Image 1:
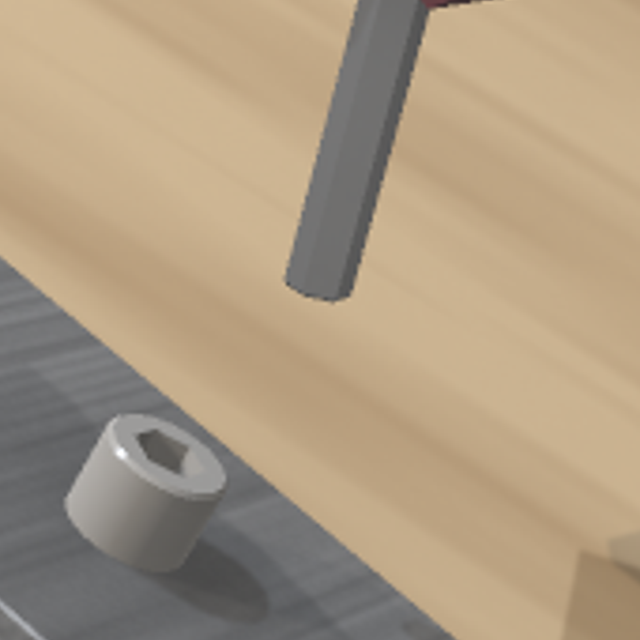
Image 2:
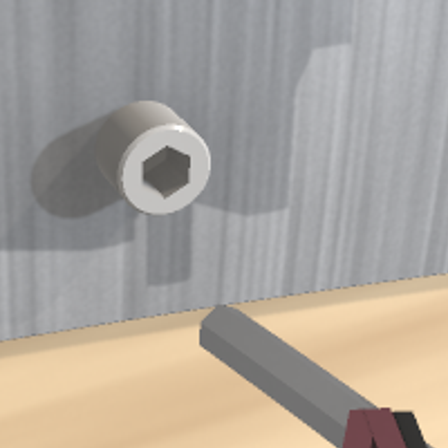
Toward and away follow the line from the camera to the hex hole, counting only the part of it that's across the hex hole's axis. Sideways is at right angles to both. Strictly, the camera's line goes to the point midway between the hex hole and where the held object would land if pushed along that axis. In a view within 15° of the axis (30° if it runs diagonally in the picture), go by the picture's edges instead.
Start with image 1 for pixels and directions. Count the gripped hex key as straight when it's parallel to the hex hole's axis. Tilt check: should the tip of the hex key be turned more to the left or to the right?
left

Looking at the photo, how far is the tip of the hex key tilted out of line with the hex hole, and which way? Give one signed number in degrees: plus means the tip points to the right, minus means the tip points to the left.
15.5°

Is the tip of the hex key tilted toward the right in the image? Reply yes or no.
yes

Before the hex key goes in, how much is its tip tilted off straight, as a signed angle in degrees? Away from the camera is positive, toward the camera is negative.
-6.7°

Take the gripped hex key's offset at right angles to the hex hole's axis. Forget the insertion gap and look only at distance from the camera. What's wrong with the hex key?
Too far from the camera.

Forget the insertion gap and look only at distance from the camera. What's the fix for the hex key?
Move it toward the camera.

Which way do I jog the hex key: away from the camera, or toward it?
toward

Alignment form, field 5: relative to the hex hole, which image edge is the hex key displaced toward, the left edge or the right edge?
Right edge

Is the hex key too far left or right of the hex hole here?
right

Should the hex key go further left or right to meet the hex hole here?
left
